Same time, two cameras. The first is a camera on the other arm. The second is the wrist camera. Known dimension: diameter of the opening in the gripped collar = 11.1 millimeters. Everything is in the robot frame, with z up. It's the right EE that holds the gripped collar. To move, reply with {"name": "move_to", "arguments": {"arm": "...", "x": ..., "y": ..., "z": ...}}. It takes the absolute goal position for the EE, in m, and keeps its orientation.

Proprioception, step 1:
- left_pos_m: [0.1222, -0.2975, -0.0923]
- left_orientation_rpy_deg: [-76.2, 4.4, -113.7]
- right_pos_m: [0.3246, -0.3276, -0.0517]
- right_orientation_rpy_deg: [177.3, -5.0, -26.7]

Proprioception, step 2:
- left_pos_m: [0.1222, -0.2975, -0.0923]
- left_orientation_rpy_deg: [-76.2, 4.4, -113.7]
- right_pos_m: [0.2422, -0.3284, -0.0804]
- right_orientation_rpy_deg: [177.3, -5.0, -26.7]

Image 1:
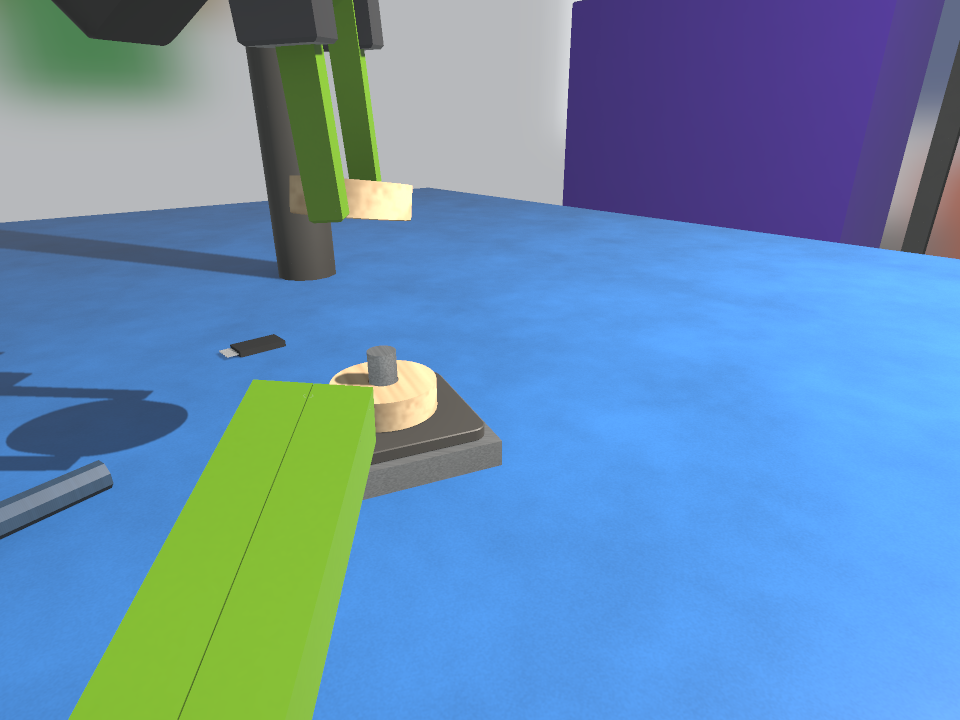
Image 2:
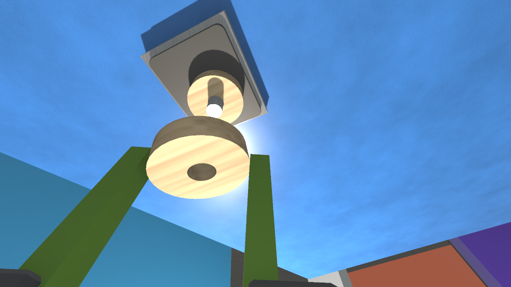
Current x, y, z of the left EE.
[0.1222, -0.2975, -0.0923]
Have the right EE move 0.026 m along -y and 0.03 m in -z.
{"name": "move_to", "arguments": {"arm": "right", "x": 0.2422, "y": -0.3544, "z": -0.1104}}
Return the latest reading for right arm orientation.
[177.3, -5.0, -26.7]
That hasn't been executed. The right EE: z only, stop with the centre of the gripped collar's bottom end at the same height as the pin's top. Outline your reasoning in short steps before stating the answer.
Now at [0.2422, -0.3284, -0.0804]
Move by [0.0000, 0.0000, -0.0471]
x: 0.2422 + 0.0000 = 0.2422
y: -0.3284 + 0.0000 = -0.3284
z: -0.0804 - 0.0471 = -0.1275
Answer: {"name": "move_to", "arguments": {"arm": "right", "x": 0.2422, "y": -0.3284, "z": -0.1275}}
